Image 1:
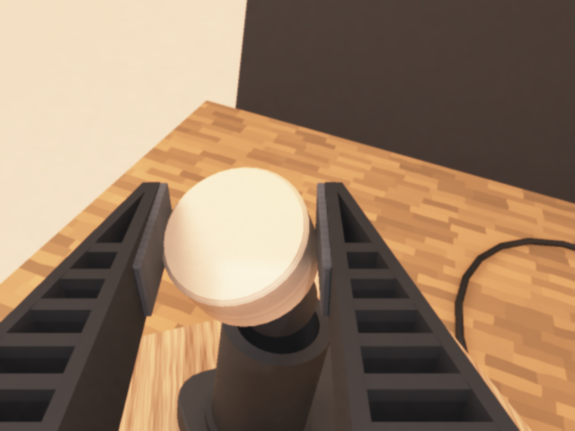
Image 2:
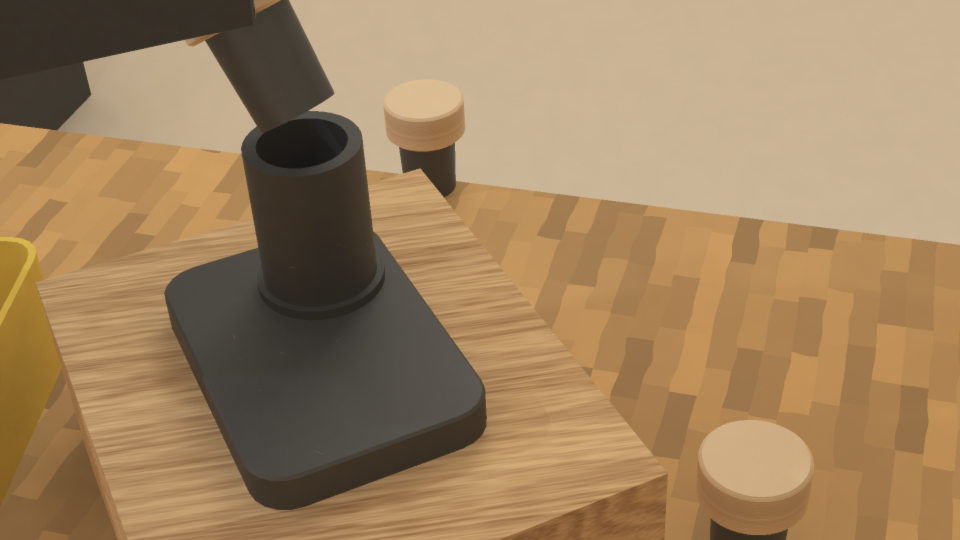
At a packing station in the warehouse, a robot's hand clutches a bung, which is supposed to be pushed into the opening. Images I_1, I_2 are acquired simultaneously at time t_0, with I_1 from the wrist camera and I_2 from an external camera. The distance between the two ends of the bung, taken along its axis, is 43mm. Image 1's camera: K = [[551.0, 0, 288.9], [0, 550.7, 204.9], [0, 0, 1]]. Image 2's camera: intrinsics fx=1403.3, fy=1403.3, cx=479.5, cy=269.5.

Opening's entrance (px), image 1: x=278, y=319
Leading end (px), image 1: x=279, y=298
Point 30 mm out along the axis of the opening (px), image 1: x=294, y=239
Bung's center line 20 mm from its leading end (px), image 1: x=260, y=270
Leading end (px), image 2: x=297, y=112
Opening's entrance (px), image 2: x=301, y=142
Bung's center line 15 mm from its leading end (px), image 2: x=269, y=60
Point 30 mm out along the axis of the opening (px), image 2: x=286, y=41
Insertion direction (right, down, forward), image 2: [0.05, 0.79, 0.61]
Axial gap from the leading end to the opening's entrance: 8.7 mm
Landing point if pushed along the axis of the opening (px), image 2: x=301, y=140
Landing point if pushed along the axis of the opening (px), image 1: x=274, y=319
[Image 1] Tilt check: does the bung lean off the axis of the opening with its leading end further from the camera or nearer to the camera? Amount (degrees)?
28° further
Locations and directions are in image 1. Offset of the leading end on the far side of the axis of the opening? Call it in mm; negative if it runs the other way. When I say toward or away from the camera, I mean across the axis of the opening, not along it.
-0.2
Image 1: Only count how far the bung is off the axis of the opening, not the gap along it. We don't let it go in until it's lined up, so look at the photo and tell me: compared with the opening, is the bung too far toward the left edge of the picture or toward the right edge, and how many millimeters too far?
Toward the left edge, 0.9 mm
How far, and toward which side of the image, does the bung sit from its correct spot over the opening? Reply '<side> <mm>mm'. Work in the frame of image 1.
left 0.9mm
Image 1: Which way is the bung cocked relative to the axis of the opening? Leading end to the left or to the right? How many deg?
17° right
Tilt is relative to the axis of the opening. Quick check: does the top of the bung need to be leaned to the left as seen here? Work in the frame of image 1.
No.
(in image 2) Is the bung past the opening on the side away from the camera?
Yes
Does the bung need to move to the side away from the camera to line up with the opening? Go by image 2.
No
